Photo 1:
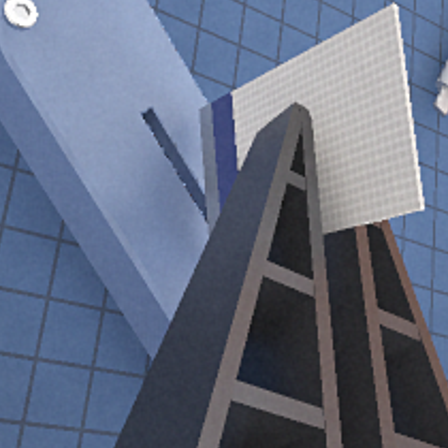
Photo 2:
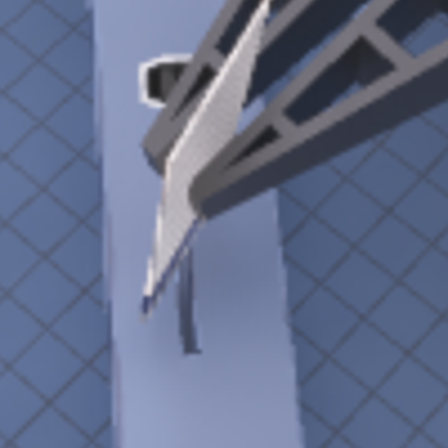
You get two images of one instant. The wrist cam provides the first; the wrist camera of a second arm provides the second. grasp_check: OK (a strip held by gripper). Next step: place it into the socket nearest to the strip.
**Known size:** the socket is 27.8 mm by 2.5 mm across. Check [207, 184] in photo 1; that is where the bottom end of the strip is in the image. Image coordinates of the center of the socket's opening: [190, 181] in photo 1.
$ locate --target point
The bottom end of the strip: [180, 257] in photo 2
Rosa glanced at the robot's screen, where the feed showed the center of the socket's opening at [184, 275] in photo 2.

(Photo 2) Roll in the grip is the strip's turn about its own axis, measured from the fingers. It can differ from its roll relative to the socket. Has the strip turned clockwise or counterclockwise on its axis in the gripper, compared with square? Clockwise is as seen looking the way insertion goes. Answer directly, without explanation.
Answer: counterclockwise

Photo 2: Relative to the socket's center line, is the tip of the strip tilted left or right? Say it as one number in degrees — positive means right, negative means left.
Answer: 0

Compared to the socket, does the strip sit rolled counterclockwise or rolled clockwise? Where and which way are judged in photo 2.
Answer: clockwise

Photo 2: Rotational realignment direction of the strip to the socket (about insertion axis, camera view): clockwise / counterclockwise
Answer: counterclockwise

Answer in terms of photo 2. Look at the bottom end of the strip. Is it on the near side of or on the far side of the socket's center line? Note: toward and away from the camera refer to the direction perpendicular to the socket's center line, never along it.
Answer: far side

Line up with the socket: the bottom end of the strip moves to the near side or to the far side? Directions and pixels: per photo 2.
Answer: near side

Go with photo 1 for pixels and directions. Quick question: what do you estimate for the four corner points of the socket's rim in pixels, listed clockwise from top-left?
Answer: [141, 113], [152, 107], [236, 246], [227, 253]

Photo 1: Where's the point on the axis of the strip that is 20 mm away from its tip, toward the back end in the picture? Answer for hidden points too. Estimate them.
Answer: [277, 156]

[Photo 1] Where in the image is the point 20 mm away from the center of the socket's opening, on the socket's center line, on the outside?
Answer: [257, 152]

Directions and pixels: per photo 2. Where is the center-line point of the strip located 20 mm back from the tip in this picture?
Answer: [194, 194]

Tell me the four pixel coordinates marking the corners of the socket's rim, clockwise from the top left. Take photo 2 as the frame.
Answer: [171, 200], [185, 200], [198, 352], [183, 353]

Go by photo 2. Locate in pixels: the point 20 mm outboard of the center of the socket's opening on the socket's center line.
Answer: [199, 214]

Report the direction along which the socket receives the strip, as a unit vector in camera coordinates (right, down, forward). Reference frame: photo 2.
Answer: [0.02, 0.29, 0.96]

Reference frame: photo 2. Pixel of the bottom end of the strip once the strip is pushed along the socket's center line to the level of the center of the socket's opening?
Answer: [178, 265]

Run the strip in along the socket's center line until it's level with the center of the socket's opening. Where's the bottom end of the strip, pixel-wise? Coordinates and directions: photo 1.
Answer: [199, 187]
